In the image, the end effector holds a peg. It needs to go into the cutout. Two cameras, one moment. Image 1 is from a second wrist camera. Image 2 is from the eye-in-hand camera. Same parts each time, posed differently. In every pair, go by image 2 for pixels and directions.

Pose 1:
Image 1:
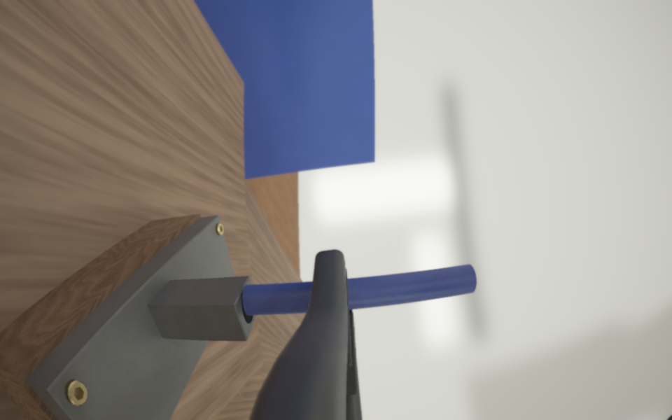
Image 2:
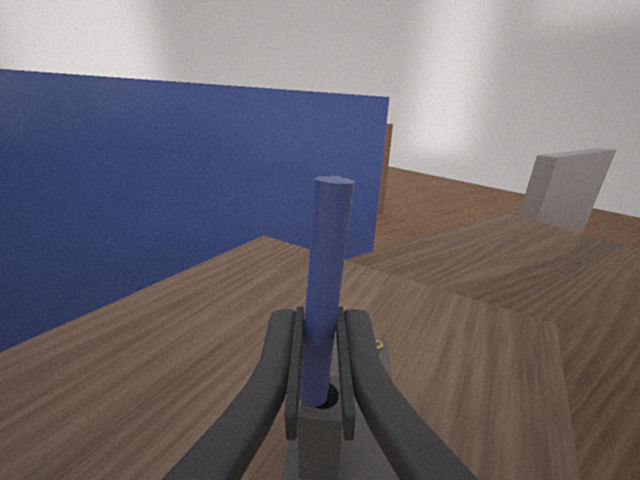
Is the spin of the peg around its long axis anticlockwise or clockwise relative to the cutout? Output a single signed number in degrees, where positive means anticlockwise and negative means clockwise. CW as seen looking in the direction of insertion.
+0.1

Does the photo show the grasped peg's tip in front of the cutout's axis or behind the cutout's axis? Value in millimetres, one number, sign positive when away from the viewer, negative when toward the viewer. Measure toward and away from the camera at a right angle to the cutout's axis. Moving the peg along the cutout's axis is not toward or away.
-0.4

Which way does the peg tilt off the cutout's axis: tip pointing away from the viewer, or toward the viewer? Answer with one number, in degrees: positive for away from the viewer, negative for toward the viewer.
-2.3
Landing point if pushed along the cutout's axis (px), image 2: [312, 395]
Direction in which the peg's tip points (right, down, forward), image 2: [-0.08, 0.93, 0.36]

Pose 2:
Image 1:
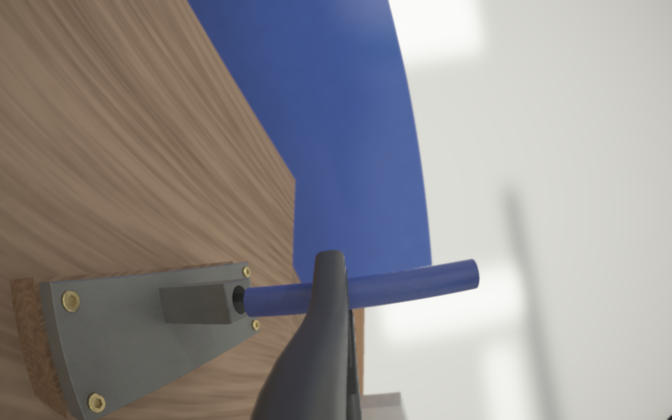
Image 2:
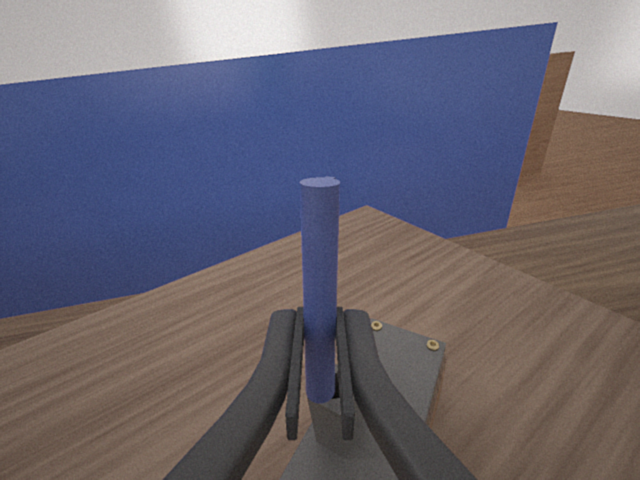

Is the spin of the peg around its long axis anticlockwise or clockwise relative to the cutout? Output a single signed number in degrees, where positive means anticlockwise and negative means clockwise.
+4.2

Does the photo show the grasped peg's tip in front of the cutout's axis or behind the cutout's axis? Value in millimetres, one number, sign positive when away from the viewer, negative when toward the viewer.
-6.3

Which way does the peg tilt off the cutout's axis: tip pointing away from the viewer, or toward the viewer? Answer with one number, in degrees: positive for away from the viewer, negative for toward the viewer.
-5.7
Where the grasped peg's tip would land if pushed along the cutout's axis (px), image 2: [322, 405]
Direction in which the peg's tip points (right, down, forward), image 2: [0.00, 0.91, 0.41]

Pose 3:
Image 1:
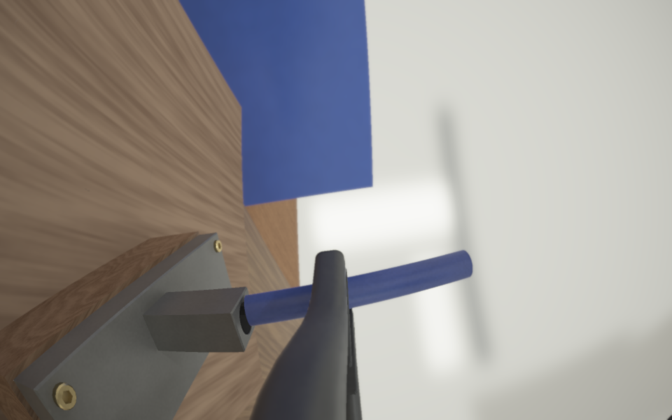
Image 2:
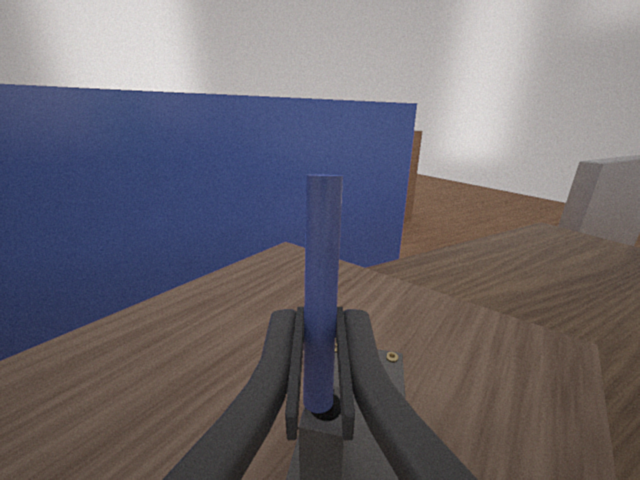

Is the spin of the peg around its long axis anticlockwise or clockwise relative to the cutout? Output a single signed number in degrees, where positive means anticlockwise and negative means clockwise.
+11.4

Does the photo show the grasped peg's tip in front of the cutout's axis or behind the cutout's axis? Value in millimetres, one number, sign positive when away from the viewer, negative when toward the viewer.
+0.4

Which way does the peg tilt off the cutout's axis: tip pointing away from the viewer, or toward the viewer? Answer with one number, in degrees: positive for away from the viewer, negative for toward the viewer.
-7.5
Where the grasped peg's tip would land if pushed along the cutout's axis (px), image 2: [317, 404]
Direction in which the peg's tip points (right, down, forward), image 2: [-0.03, 0.97, 0.25]
